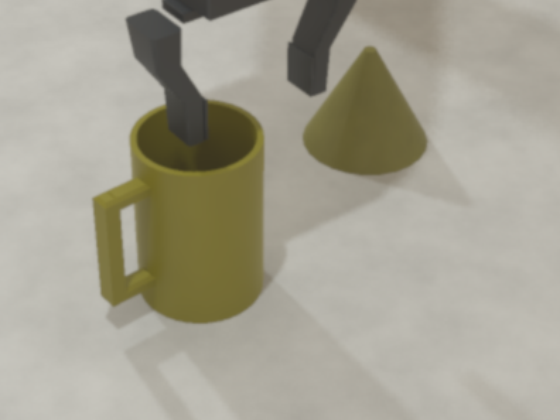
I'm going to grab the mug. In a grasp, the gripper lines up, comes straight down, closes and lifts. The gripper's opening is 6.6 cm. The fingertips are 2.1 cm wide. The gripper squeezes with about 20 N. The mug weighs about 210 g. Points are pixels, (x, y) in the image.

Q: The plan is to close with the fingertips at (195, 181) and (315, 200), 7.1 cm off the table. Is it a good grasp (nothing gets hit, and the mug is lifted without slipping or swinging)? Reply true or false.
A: true
